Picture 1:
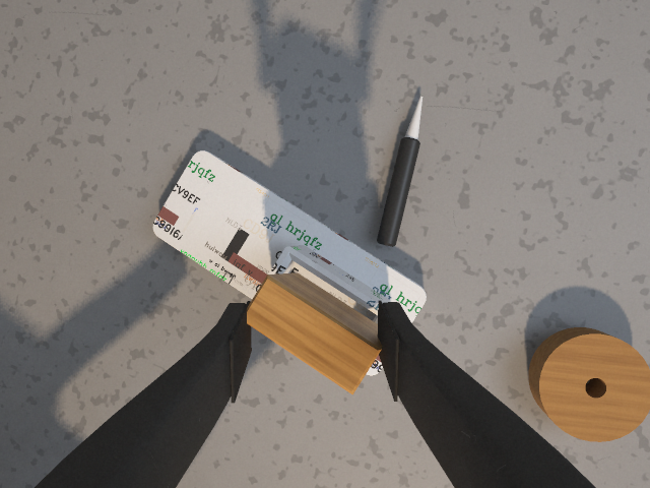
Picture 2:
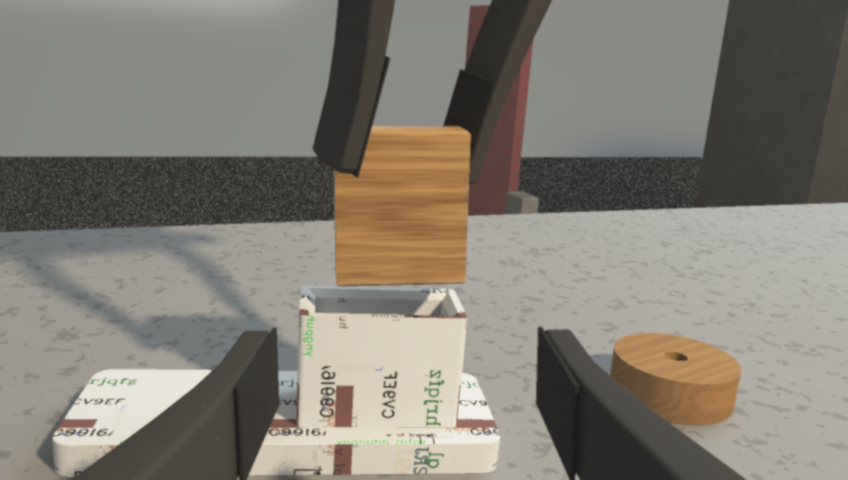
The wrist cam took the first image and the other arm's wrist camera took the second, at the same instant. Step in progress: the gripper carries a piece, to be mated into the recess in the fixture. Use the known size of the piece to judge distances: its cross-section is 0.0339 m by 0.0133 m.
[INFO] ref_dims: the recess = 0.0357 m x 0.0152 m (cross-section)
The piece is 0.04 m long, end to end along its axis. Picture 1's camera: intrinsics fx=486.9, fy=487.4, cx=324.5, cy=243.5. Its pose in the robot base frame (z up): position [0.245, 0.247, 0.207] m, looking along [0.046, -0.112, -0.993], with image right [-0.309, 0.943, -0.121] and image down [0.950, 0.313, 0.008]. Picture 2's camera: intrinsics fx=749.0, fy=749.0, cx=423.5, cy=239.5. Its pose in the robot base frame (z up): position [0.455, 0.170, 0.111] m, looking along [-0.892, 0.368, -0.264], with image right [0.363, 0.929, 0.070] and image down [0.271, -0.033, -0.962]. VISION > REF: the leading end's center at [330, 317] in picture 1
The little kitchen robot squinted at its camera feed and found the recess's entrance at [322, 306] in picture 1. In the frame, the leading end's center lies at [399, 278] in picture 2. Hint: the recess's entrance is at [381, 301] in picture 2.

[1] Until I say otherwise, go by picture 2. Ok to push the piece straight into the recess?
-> No. Swing the piece's rear end 2.9° right, pivoting on its leading end. Shift the piece 0.43 cm left. Then guide it straight in.
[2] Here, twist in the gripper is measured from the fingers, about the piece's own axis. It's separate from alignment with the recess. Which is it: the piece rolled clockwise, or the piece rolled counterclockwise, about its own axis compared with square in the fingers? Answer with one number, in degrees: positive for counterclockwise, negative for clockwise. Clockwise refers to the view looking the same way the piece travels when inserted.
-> -32.3
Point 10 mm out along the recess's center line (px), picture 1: [318, 311]
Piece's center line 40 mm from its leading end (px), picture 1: [309, 334]
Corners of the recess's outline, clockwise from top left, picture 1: [290, 260], [378, 317], [354, 354], [267, 296]
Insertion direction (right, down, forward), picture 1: [0.12, -0.01, 0.99]
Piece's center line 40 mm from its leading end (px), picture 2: [400, 129]
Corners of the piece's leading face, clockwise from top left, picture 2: [337, 273], [454, 271], [462, 283], [338, 286]
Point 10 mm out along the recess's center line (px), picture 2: [383, 266]
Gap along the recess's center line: 0.67 cm
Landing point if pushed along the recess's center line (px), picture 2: [397, 302]
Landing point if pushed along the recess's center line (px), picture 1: [332, 314]
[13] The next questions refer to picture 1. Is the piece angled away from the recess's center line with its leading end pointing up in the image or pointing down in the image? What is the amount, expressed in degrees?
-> Down, 3.2°
